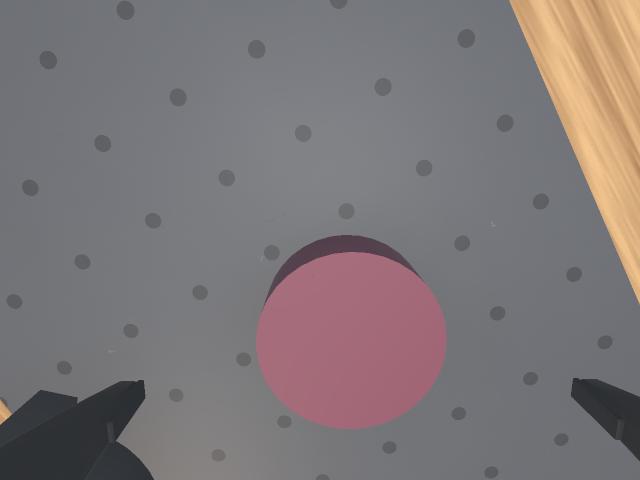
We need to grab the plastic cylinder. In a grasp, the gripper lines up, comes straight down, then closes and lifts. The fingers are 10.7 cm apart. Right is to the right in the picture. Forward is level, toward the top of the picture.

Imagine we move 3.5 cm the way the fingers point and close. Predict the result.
It's held firmly, and lifts cleanly.
